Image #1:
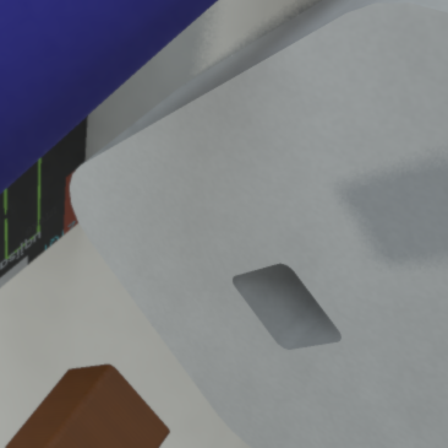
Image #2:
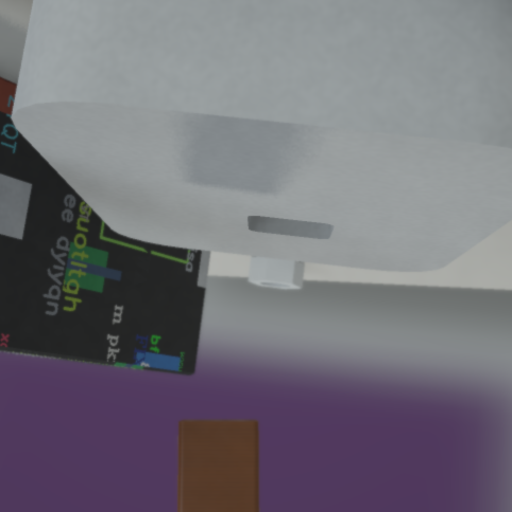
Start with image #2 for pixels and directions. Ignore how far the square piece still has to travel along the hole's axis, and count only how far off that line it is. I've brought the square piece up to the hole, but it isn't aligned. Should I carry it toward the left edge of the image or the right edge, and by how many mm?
The right edge, 6 mm
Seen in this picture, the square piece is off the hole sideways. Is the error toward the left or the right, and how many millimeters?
Toward the left, 6 mm
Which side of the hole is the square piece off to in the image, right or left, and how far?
Left, 6 mm
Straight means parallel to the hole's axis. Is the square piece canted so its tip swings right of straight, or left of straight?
Left
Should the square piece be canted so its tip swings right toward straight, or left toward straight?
Right
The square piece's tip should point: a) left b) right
b
